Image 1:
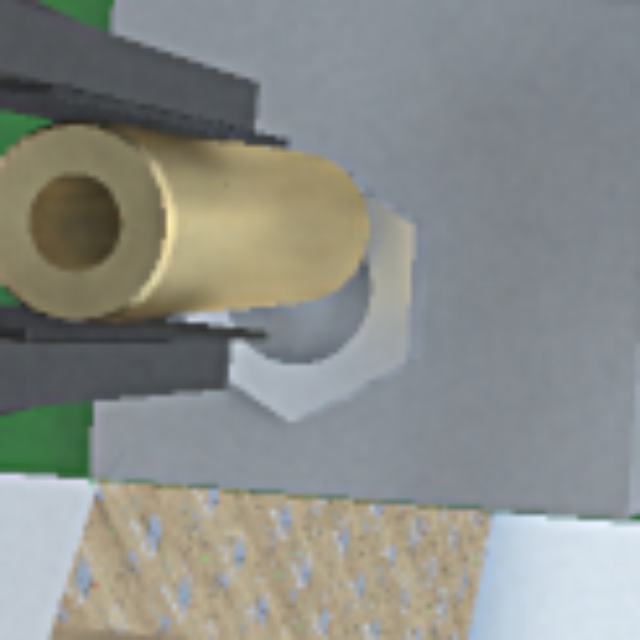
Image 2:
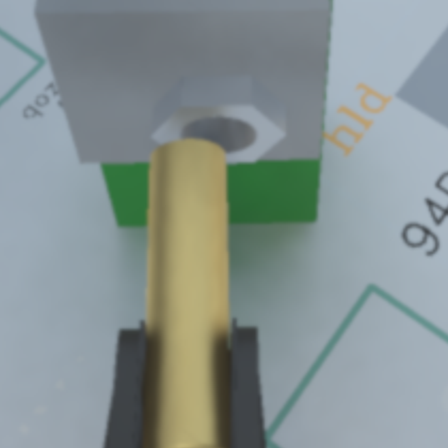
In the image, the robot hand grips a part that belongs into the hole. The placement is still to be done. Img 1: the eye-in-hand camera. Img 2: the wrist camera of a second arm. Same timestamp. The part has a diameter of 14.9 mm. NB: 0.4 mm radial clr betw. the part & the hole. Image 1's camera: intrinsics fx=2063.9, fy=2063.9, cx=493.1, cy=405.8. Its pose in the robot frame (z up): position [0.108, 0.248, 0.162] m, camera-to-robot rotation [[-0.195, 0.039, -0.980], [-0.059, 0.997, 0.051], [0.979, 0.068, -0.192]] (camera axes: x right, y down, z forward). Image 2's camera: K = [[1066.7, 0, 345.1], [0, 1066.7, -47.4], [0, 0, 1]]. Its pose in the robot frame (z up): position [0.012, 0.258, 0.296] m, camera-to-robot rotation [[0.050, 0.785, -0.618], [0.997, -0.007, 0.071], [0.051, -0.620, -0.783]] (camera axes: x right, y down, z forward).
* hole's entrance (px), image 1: [296, 287]
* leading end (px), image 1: [296, 227]
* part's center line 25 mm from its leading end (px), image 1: [214, 225]
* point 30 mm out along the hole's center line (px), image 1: [198, 281]
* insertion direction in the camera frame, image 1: [0.20, -0.04, 0.98]
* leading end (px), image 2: [188, 157]
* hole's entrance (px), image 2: [218, 135]
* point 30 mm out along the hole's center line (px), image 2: [215, 278]
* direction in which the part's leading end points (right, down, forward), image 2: [-0.09, -0.78, 0.62]
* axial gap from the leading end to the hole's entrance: 5.4 mm
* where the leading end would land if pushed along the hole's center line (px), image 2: [189, 133]
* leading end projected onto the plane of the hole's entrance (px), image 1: [311, 230]
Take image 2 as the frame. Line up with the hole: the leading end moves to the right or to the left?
right
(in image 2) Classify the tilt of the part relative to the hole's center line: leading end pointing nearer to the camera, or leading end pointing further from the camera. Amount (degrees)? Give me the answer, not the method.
0.5 deg further
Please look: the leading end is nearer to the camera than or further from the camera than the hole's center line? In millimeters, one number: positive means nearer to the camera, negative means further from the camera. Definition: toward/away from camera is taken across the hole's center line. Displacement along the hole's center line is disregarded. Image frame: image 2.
0.8
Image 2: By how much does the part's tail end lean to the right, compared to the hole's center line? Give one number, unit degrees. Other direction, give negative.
2.2
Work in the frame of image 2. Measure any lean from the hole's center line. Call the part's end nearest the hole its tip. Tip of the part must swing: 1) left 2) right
2
